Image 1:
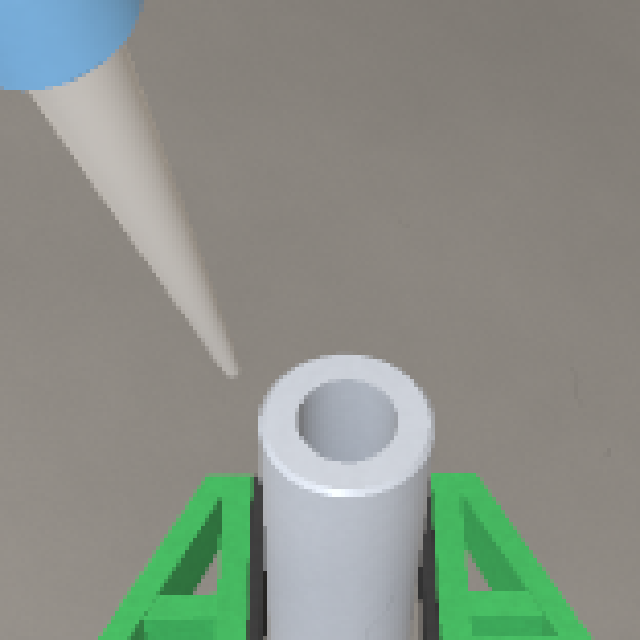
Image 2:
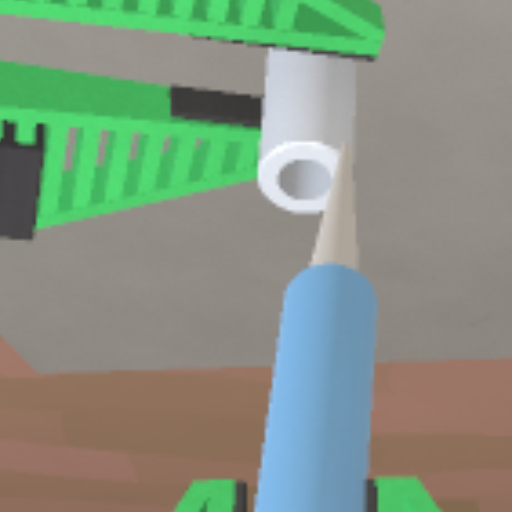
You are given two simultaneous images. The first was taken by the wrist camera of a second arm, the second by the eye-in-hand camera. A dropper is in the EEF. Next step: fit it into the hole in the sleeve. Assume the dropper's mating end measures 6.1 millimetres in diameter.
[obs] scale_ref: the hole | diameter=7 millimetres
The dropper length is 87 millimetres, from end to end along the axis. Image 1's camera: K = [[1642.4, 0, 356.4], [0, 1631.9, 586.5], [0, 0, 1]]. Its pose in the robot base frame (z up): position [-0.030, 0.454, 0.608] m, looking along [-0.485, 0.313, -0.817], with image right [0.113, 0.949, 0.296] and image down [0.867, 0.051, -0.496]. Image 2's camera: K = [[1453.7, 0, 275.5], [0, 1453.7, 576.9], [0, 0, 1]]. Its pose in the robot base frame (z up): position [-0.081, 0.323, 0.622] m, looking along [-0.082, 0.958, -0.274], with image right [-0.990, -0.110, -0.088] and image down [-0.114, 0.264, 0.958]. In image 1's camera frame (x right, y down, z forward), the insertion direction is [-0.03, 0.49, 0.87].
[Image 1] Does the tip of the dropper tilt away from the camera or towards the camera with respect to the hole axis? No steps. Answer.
Away

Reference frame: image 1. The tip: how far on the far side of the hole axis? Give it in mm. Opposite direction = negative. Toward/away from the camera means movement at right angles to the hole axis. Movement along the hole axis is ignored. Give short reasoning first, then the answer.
Image 1: tip at [232, 369], hole at [347, 420]
Image 2: tip at [346, 146], hole at [304, 180]
Let g be the gap along the axis, d the offset away from image 1's camera, and s the offset to the right in image 1
s ≈ -7.9 mm
In image 1 it looks 3.2 mm out along the axis: 0.58 g + 0.82 d + 0.05 s = 3.2
In image 2 it looks 4.8 mm across the axis (right is positive): 0.98 d - 0.18 s = 4.8
Solving: g = 1.3 mm, d = 3.4 mm
Answer: 3.4

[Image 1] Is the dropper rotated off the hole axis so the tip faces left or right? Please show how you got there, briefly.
Tip at [232, 369]
30 mm back along its center line: [79, 72]
If it were straight, that would be at [209, 27]
The difference has a component of 129.5 px left
At about 19.02 px/mm, that's 129.5 / 19.02 = 6.8 mm
Its tail end leans asin(6.8 / 30) = 13° that way, so its tip points right
Answer: Right

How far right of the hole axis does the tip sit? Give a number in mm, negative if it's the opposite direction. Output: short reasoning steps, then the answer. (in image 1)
Tip at [232, 369], hole at [347, 420]
Gap along the axis ≈ 1.3 mm
Pushed straight in, it lands at [233, 380]
Its miss has a component of 113.6 px left
Scale that way ≈ 14.47 px/mm
Offset = 113.6 / 14.47 = 7.9 mm
Answer: -7.9
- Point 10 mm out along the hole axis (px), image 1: [350, 329]
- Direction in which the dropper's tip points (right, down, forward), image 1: [0.20, 0.40, 0.89]
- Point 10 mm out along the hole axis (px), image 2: [301, 236]
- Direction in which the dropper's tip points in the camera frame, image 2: [0.08, -0.70, 0.71]
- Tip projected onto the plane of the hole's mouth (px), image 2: [346, 139]

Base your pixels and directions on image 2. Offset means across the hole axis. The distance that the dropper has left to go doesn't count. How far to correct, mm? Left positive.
5.0 mm
